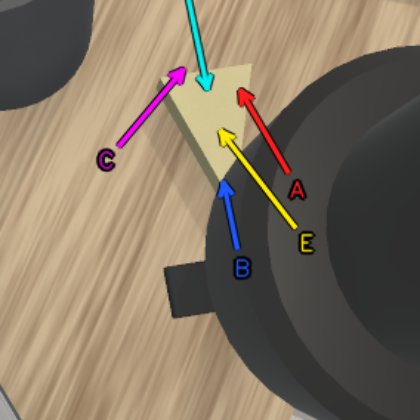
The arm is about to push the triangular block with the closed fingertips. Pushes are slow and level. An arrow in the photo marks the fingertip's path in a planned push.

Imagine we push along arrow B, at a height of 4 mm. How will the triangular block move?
It slides along with almost no turn.
